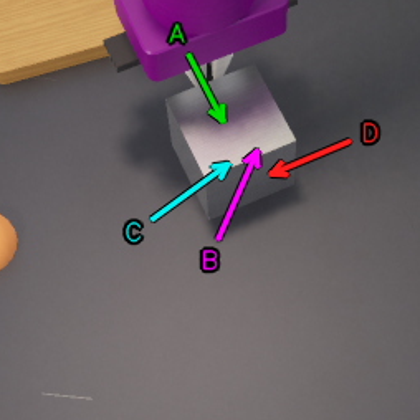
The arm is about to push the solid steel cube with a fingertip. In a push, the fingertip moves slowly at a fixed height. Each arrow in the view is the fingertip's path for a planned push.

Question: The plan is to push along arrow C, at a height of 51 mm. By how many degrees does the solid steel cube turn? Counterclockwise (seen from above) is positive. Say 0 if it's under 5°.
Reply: 20
